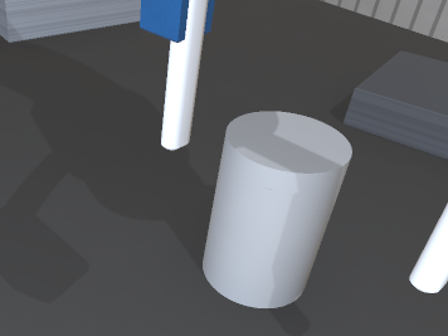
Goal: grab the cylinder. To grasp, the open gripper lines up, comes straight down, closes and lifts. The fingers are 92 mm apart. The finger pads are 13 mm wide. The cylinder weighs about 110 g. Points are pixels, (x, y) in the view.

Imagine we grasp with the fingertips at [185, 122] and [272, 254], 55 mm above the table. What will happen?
A finger catches its edge, and pushes it aside.
